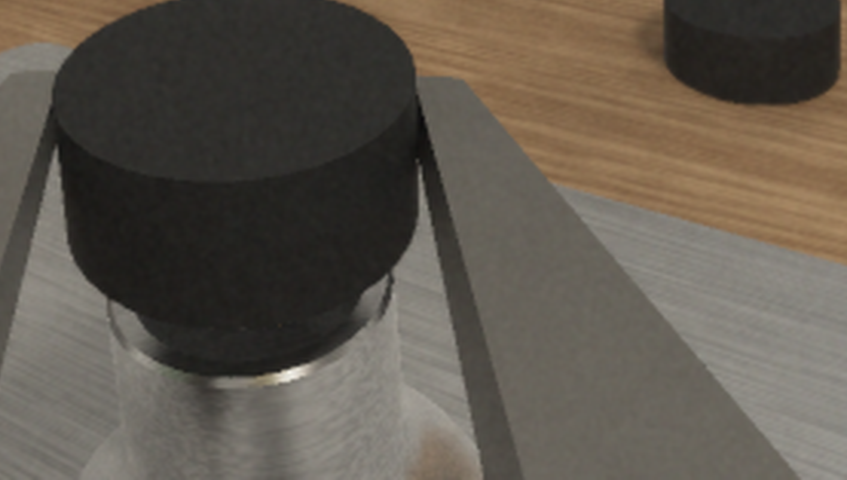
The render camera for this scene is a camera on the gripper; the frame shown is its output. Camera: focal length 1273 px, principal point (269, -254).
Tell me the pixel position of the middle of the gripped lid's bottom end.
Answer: (242, 206)
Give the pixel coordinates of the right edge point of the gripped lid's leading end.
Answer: (415, 190)
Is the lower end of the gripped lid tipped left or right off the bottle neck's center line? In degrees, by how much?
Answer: Left, 2 degrees
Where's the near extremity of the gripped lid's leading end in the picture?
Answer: (256, 330)
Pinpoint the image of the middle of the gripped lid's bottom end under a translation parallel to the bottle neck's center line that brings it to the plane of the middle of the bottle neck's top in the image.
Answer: (254, 307)
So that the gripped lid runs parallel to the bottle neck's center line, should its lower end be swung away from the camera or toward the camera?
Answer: Toward
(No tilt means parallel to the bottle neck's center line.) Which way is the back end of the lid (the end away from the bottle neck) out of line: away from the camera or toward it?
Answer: Toward it
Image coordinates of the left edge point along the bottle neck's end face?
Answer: (111, 295)
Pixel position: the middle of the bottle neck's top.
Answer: (249, 276)
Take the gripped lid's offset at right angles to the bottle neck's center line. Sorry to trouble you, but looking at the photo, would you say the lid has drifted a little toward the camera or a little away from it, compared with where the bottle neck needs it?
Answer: toward
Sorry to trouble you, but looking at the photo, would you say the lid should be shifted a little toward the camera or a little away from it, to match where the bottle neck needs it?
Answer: away
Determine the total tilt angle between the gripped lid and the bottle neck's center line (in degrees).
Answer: 3 degrees
